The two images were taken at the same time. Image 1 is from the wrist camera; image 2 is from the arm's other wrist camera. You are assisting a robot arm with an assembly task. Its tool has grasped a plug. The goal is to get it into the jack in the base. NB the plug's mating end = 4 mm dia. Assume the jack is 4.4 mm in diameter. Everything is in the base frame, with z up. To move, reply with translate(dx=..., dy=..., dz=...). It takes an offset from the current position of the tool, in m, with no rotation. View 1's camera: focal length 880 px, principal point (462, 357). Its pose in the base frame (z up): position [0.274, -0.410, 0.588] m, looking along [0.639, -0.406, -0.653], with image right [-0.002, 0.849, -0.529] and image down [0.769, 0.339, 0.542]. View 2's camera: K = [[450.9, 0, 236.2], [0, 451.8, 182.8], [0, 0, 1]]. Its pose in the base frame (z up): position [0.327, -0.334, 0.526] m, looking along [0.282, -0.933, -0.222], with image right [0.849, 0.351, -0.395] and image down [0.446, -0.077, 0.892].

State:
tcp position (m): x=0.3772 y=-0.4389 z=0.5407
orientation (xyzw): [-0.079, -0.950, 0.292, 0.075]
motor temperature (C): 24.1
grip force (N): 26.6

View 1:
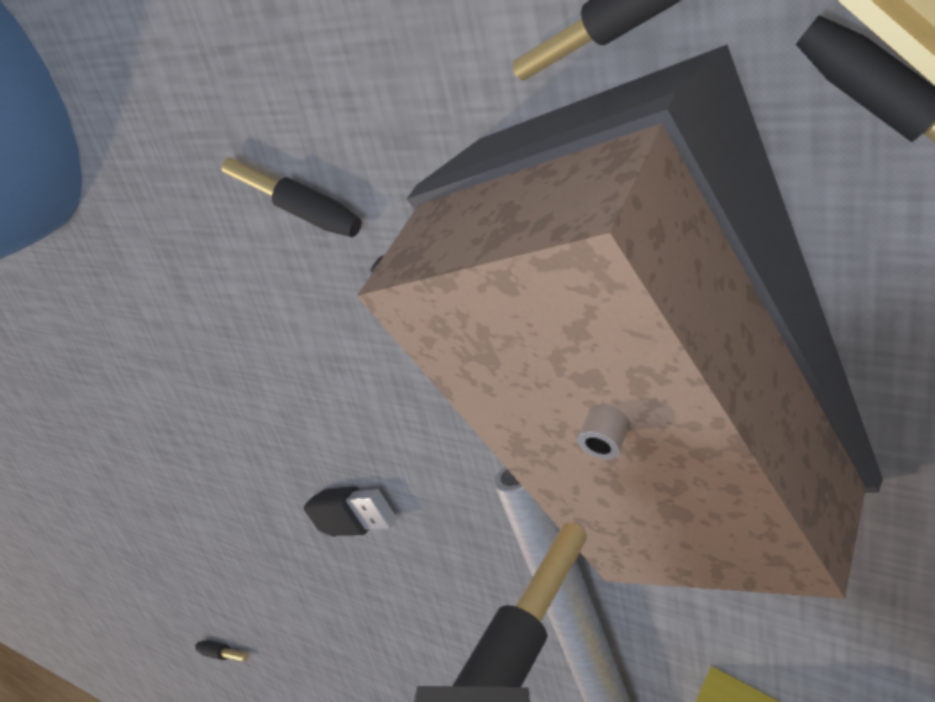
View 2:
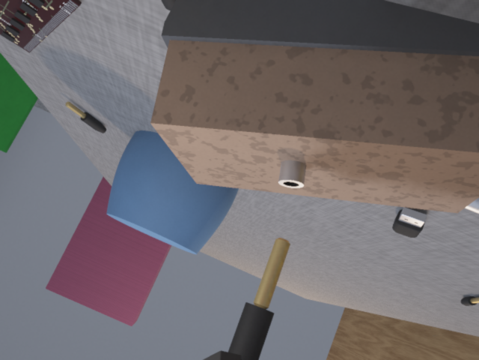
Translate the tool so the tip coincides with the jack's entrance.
translate(dx=-0.0023, dy=-0.0039, dz=-0.0152)
